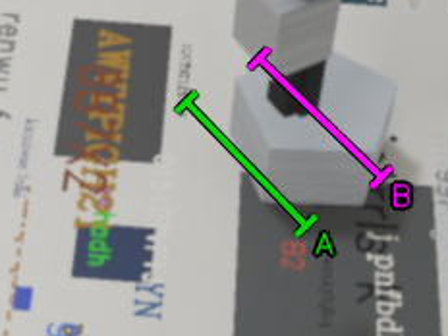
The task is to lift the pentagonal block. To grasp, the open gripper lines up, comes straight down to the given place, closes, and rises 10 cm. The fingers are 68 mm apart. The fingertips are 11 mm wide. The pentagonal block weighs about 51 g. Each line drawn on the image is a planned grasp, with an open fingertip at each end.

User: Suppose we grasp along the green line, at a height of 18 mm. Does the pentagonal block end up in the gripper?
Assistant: No
